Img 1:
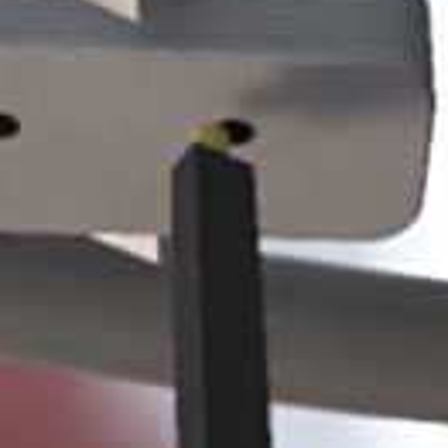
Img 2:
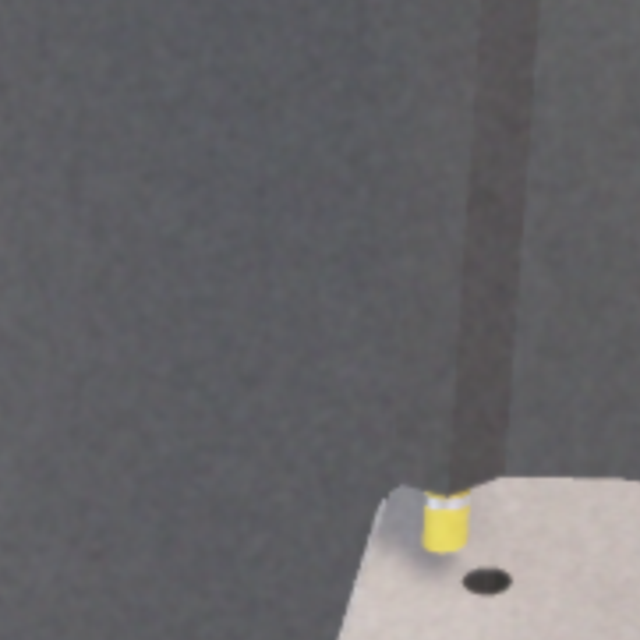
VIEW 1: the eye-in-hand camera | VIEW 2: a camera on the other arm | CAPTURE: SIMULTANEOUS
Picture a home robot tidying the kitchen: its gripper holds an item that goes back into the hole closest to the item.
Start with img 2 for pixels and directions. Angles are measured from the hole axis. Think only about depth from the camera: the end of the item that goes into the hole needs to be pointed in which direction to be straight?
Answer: Away from the camera
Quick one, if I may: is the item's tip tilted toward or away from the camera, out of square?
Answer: Toward
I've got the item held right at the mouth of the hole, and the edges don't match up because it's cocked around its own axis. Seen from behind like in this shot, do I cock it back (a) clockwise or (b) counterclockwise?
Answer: b
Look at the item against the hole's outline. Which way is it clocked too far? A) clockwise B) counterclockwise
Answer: A
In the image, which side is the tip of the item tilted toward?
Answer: Left
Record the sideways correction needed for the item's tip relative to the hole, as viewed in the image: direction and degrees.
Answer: Right, 4°
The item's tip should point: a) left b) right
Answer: b
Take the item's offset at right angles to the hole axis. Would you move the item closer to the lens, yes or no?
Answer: No
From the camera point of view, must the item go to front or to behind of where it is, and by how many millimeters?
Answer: To behind, 2.0 mm
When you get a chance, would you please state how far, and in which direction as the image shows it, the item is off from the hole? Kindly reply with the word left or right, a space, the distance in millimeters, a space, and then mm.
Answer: left 3.1 mm
